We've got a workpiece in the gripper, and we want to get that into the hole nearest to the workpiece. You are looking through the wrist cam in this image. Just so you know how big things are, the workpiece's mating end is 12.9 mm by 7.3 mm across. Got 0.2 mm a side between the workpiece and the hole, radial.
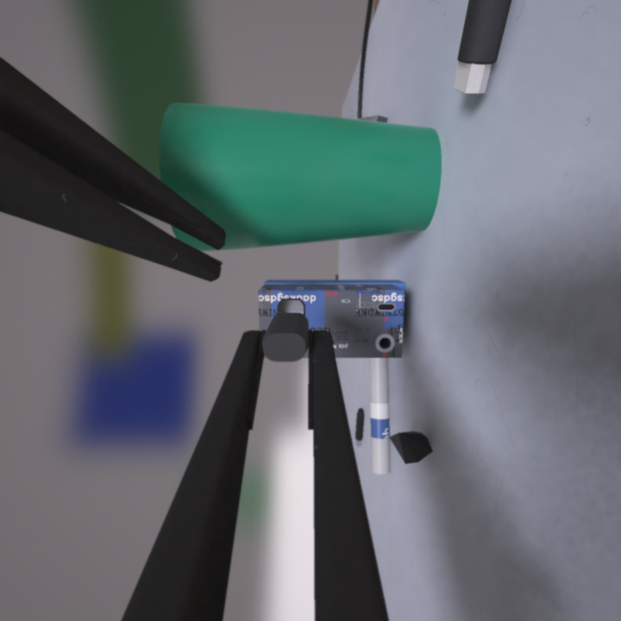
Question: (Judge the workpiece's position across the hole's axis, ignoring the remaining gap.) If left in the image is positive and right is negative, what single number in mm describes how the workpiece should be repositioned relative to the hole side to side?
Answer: +2.0 mm
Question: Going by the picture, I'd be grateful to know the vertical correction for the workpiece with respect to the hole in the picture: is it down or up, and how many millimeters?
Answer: Down, 1.1 mm
